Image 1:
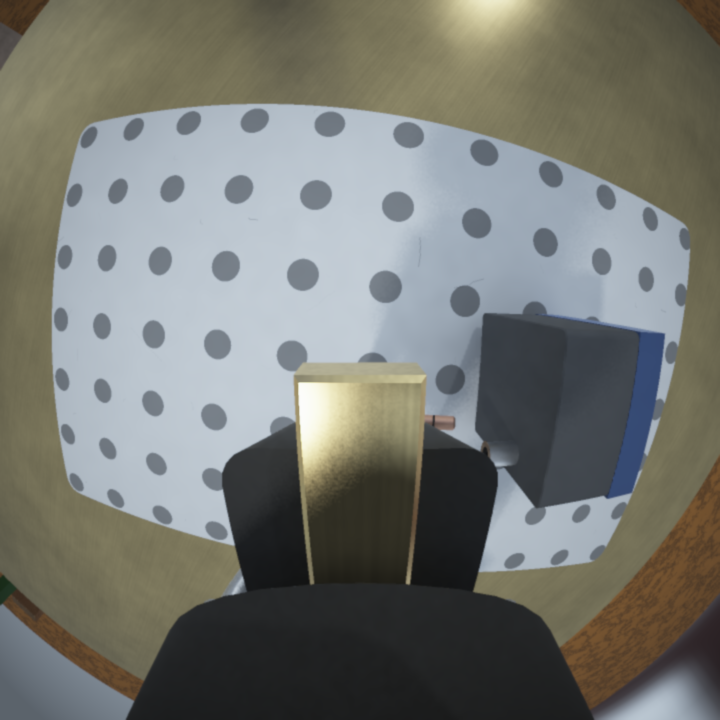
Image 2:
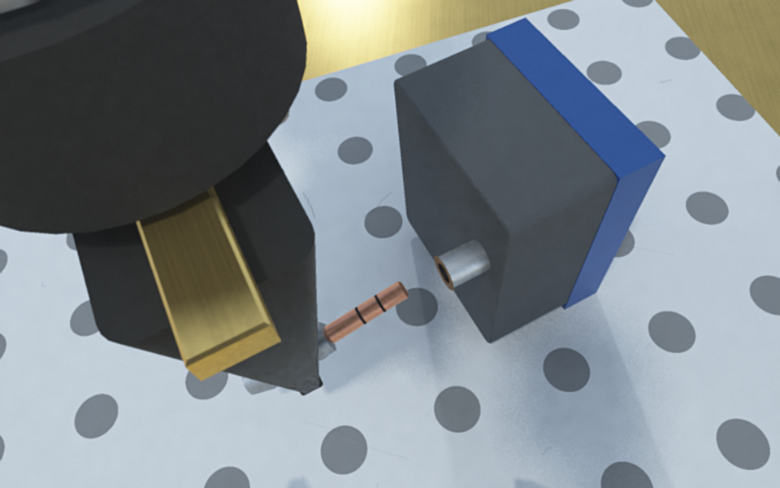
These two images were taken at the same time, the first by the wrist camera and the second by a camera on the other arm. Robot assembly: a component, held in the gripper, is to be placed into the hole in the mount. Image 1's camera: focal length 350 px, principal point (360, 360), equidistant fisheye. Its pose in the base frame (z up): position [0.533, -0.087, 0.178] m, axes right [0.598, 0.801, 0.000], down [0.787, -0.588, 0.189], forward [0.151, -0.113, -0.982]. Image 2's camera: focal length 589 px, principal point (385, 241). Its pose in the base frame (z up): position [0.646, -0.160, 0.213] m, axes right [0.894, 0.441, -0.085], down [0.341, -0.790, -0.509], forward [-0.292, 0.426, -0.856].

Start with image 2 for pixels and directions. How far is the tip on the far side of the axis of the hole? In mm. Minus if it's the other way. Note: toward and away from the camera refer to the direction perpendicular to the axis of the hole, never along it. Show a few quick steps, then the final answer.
Image 2: tip at (405, 287), hole at (443, 273)
Image 1: tip at (455, 423), hole at (485, 454)
Let g be the gap along the axis, d the offset away from image 2's camera, and s the offset downward in image 2
s ≈ -1.3 mm
In image 2 it looks 13.4 mm out along the axis: 0.97 g + 0.23 d = 13.4
In image 1 it looks -14.4 mm across the axis (down is positive): -0.78 d + 0.62 s = -14.4
Solving: g = 9.7 mm, d = 17.4 mm
Final answer: +17.4
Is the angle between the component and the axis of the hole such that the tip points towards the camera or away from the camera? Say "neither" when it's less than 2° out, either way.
Towards
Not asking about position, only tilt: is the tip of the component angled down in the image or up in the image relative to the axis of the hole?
Up
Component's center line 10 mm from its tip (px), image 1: (432, 422)
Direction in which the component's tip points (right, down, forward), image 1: [0.98, 0.04, -0.21]
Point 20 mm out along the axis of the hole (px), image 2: (384, 302)
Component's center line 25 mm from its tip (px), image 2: (340, 328)
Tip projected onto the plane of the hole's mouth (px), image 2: (431, 274)
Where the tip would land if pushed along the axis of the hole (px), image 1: (476, 422)
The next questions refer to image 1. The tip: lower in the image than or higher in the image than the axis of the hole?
Higher
